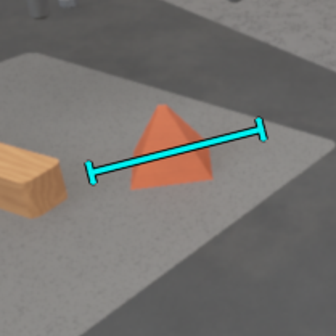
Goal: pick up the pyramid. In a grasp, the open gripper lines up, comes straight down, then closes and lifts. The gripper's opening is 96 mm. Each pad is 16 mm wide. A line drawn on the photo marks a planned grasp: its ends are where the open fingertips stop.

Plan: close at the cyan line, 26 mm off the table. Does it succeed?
No
